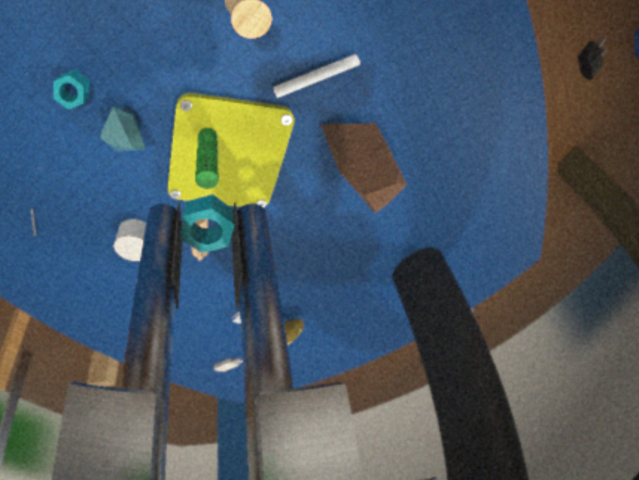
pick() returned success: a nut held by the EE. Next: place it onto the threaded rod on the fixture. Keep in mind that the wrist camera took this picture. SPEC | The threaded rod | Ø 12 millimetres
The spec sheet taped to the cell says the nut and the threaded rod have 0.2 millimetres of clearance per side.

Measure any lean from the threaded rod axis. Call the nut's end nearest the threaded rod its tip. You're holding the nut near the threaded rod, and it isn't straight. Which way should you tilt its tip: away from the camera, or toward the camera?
toward

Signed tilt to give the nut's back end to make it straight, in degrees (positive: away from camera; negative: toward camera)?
+8°

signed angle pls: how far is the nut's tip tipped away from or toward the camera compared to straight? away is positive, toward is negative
+8°

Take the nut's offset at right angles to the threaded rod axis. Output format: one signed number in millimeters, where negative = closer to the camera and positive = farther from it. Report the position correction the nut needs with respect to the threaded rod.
6.9
